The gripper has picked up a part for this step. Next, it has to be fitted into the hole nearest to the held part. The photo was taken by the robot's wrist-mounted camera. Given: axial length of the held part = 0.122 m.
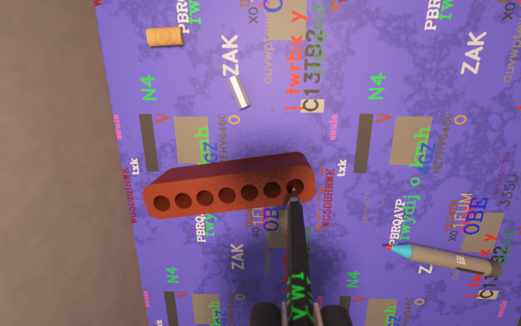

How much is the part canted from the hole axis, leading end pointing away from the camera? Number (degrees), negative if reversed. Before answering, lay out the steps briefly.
If it were straight, the part would be seen about 23° from end-on
It's seen about 27° from end-on
Its back end leans 27 - 23 = 4° away from the camera, so its leading end points toward the camera
So: -4

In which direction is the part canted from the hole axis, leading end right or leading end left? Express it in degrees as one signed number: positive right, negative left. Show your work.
Leading end at (293, 188)
50 mm back along its center line: (296, 229)
If it were straight, that would be at (302, 222)
The difference has a component of 7.9 px left
At about 1.81 px/mm, that's 7.9 / 1.81 = 4.4 mm
Its back end leans asin(4.4 / 50) = 5° that way, so its leading end points right
So: 5

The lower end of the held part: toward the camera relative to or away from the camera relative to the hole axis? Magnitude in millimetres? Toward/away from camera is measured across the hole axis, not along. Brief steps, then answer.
Leading end at (293, 188), hole at (295, 187)
Gap along the axis ≈ 8.4 mm
Pushed straight in, it lands at (292, 184)
Its miss has a component of 3.4 px toward the camera
Scale that way ≈ 1.19 px/mm
Offset = 3.4 / 1.19 = 2.9 mm
So: toward, 2.9 mm
